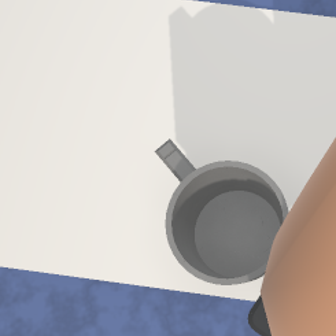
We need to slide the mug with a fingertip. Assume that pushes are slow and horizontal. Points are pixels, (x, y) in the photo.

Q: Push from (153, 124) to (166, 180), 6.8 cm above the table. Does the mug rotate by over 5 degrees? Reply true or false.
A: true
